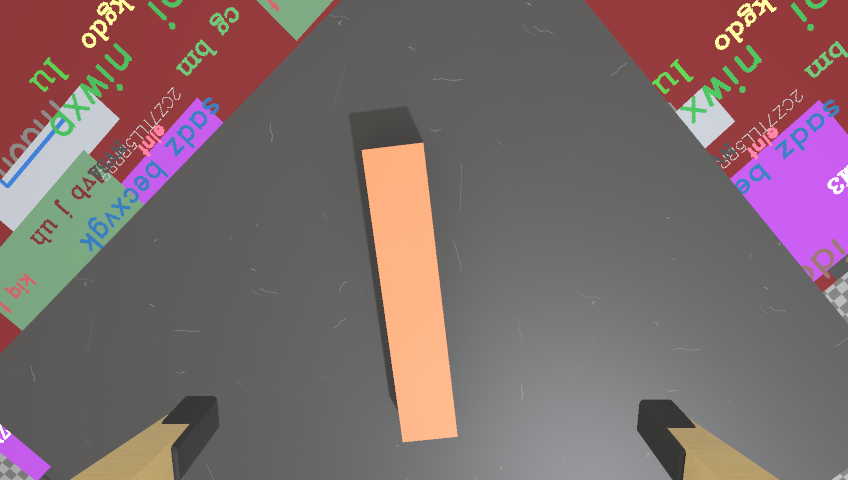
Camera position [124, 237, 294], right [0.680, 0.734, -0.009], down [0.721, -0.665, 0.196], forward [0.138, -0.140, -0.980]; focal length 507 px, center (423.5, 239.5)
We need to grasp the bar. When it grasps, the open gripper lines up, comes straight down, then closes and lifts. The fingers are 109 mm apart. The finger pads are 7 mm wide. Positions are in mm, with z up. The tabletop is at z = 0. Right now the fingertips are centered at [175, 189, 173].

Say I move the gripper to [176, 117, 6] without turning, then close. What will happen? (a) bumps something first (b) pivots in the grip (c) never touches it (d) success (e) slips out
a

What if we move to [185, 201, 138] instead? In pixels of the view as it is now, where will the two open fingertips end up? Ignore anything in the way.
[309, 354] and [642, 356]

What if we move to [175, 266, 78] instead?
[432, 181] and [690, 182]
